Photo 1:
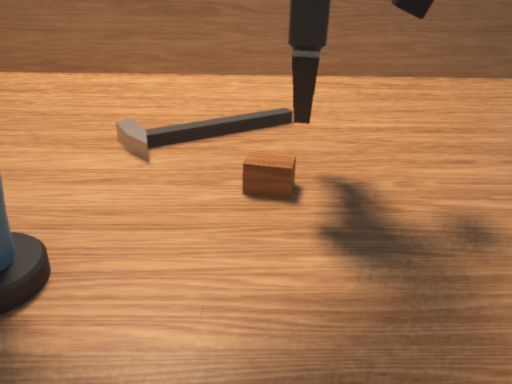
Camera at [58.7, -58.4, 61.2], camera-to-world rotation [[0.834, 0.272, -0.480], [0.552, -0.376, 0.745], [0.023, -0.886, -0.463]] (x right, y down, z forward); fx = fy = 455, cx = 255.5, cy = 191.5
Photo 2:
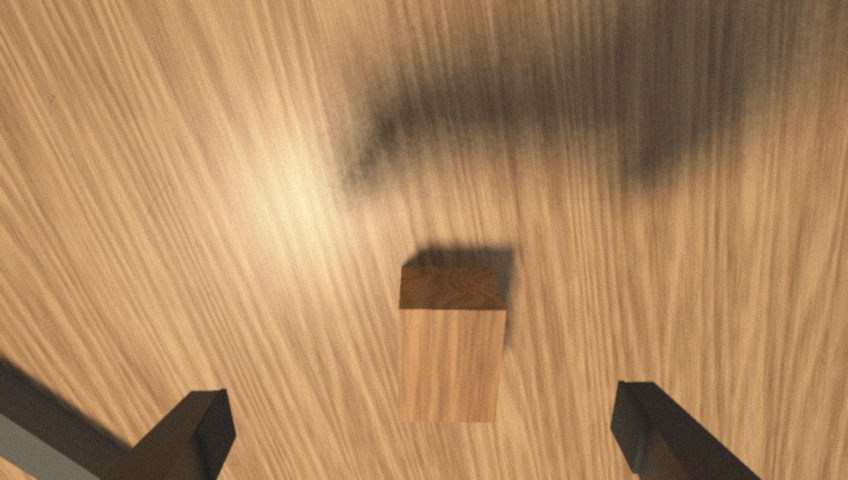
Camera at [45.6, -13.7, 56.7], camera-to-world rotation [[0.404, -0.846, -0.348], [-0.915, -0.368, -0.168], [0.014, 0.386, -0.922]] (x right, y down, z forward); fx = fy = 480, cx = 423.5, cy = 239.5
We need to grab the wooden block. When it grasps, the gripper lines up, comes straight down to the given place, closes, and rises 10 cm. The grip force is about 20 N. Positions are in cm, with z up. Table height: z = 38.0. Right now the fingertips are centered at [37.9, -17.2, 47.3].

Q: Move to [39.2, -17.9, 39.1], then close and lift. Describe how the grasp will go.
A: The fingers miss it, and close on air.

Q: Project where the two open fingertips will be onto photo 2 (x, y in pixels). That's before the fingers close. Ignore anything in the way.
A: [333, 245] and [569, 241]

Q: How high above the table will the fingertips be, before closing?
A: 1.1 cm

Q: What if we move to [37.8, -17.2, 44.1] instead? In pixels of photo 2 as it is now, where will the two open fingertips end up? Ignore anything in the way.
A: [267, 341] and [571, 335]

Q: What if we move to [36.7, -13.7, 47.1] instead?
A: [86, 399] and [465, 391]
